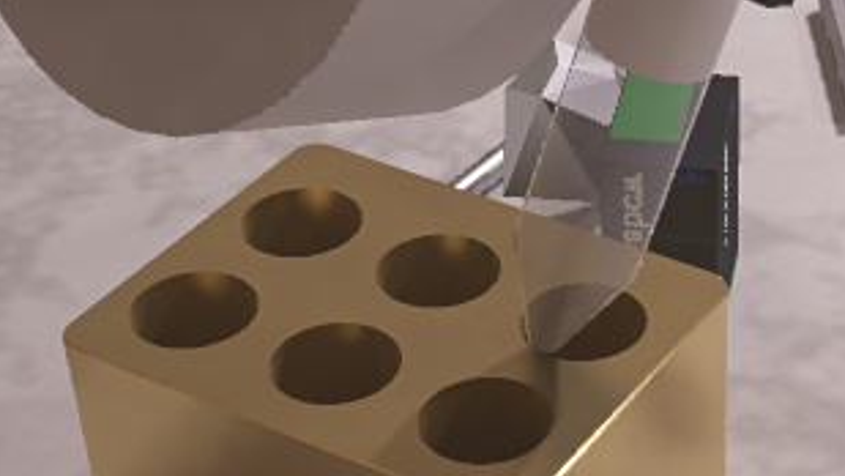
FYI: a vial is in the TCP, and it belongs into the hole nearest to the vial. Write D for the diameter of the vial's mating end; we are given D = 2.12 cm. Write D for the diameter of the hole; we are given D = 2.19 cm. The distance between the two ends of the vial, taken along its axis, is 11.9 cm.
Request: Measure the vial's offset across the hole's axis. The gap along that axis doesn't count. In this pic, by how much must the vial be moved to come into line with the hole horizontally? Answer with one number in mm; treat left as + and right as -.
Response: -6.9 mm

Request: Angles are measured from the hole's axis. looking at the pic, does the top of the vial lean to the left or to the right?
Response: right

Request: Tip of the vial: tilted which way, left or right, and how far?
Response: 18° to the left

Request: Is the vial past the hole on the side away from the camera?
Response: No

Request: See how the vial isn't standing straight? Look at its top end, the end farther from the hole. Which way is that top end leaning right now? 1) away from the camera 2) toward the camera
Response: 1
